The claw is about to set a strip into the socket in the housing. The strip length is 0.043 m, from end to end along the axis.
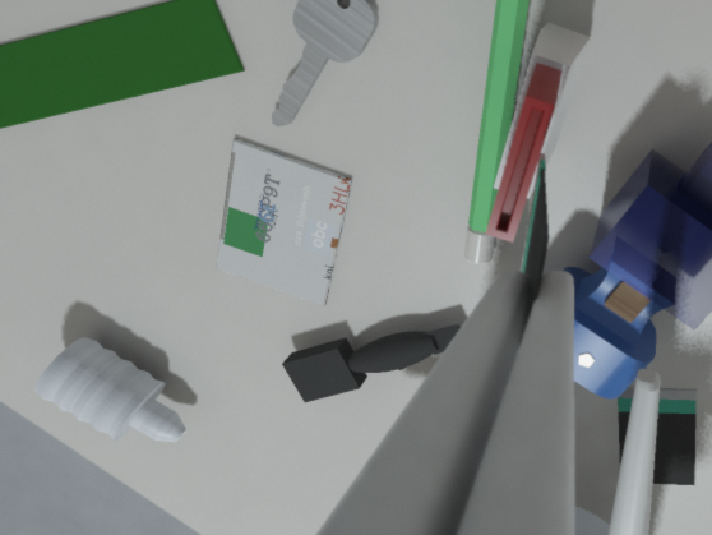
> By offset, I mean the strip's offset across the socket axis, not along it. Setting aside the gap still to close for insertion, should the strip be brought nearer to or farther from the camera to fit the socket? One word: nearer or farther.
nearer
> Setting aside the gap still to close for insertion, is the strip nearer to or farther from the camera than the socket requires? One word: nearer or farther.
farther
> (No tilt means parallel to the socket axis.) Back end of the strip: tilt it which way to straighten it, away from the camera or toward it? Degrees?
Away from the camera, 3°
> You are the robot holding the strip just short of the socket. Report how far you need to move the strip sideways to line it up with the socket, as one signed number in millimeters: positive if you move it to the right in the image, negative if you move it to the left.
-4.7 mm
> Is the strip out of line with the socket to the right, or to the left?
right
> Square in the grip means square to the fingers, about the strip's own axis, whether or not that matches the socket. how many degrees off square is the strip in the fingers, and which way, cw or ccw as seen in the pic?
12° cw
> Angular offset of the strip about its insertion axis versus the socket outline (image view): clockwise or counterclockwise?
counterclockwise
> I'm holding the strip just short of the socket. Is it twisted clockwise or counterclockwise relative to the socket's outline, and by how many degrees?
Counterclockwise, 7 degrees.
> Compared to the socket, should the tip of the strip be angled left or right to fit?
Right.
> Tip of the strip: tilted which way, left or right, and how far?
4° to the left
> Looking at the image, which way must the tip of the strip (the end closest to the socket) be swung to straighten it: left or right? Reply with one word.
right
